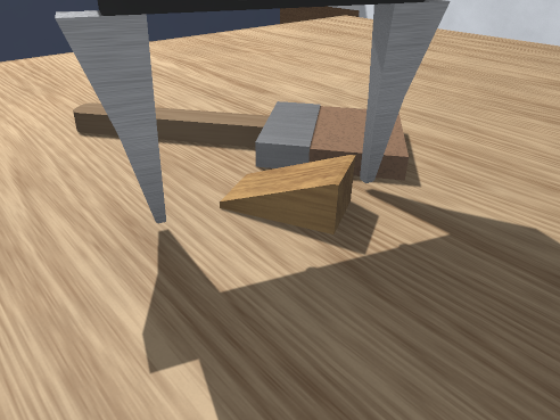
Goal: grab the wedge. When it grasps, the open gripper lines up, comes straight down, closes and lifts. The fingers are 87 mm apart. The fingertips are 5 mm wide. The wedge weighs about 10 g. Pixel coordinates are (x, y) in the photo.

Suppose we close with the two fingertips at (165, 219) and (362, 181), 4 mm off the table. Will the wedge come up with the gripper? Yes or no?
Yes
